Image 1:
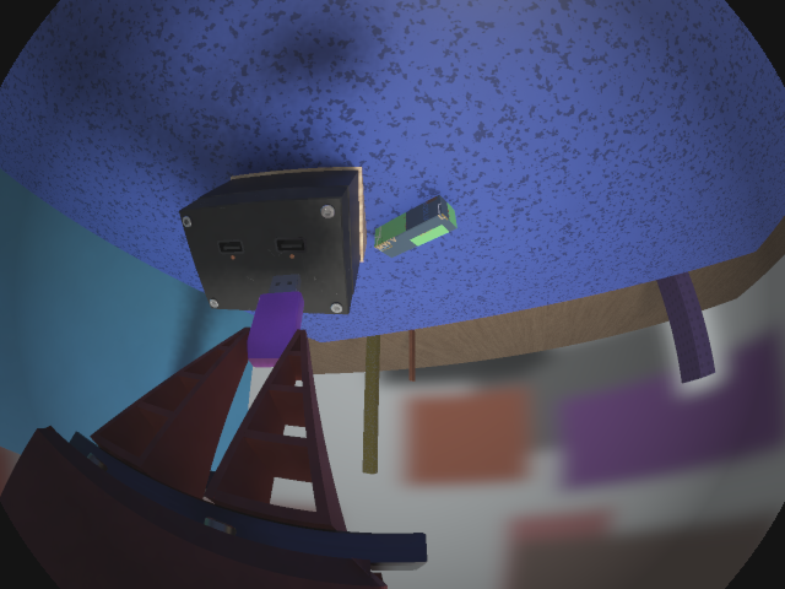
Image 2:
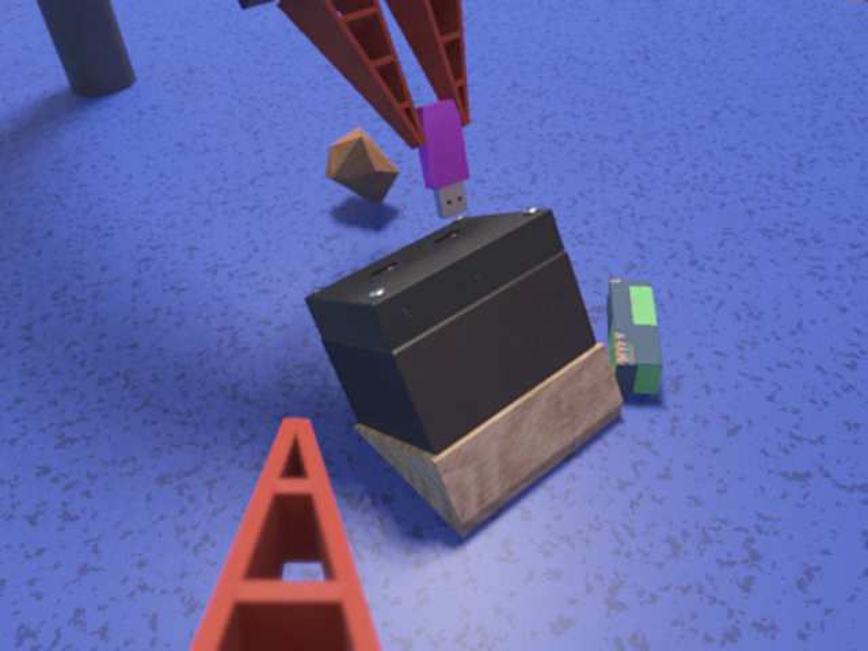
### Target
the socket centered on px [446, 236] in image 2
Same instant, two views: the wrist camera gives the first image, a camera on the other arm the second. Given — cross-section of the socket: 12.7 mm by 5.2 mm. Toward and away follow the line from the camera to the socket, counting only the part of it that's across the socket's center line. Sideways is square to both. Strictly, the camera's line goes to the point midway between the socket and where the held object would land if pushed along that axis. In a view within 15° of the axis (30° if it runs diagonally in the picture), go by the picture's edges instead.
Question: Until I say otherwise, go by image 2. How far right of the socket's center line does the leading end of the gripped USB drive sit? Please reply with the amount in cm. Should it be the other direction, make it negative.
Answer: 0.57
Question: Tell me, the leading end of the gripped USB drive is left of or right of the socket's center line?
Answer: Right
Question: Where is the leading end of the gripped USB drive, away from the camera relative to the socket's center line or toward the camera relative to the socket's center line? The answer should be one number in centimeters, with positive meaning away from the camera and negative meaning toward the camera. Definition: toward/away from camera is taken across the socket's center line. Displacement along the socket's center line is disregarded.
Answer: -1.00
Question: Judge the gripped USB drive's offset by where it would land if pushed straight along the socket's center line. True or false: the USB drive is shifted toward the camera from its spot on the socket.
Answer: True
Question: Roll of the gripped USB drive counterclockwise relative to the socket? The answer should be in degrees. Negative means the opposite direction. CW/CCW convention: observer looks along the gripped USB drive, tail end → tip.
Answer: 2
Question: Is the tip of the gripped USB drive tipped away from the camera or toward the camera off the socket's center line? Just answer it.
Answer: Away
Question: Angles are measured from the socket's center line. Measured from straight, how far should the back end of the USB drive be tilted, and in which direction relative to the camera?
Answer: 5°, away from the camera
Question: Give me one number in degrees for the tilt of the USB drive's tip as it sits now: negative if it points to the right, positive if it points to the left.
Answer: +10°
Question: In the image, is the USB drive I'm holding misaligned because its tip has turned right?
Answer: No
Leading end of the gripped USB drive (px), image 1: x=287, y=278
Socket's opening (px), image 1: x=290, y=245
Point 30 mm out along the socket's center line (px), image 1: x=265, y=283
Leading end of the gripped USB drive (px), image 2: x=453, y=214
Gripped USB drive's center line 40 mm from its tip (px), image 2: x=434, y=108
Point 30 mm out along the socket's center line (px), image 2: x=419, y=165
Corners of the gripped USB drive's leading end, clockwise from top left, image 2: x=437, y=218, x=461, y=209, x=468, y=210, x=445, y=219
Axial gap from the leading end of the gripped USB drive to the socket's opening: 0.90 cm
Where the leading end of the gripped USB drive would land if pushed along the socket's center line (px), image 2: x=461, y=235
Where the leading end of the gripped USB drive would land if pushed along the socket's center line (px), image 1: x=293, y=267
